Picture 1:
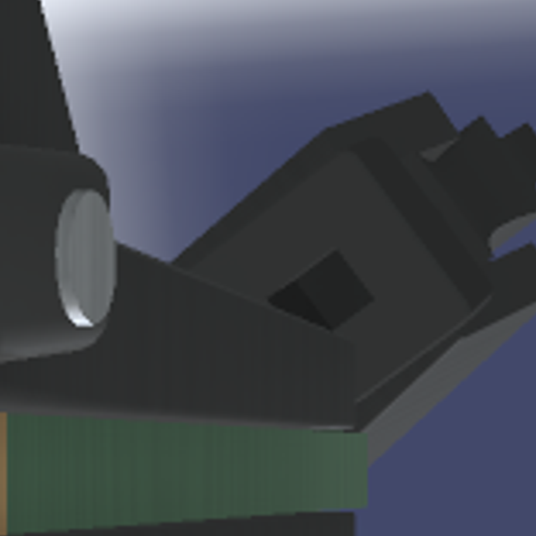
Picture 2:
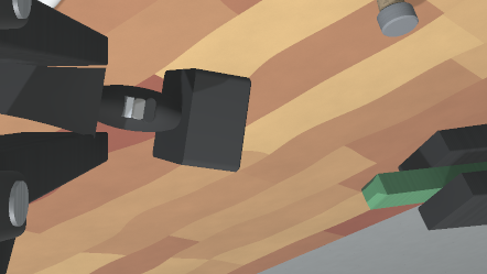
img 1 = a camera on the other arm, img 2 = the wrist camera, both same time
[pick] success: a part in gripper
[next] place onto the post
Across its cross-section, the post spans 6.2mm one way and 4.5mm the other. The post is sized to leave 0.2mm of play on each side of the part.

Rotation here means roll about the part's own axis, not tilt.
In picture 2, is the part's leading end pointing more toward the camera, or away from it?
away
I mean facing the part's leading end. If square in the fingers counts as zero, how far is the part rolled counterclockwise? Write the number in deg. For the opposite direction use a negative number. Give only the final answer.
1
